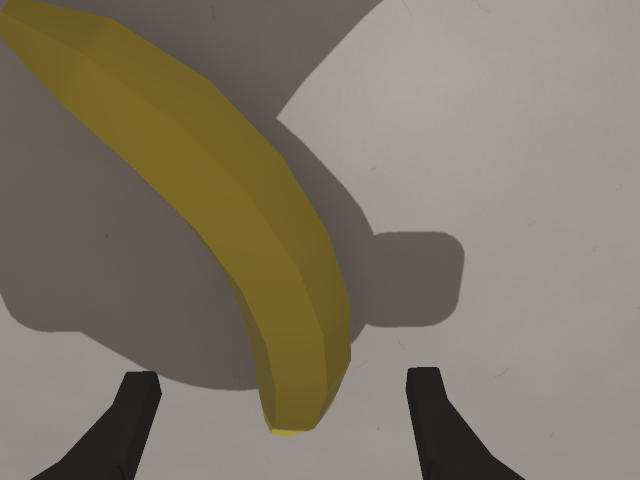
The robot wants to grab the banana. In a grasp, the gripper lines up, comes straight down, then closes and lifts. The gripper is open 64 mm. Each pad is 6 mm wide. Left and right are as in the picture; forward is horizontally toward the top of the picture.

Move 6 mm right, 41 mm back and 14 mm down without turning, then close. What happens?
A finger catches its edge, and pushes it aside.
